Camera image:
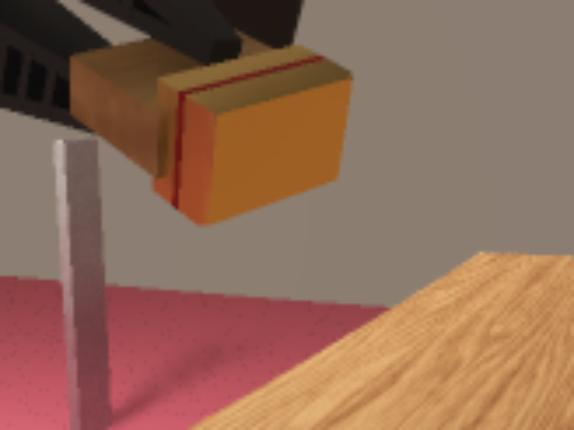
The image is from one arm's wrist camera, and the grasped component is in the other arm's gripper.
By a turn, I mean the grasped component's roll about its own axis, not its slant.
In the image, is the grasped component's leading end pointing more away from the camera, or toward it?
toward
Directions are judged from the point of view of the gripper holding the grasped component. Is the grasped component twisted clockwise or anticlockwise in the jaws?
clockwise
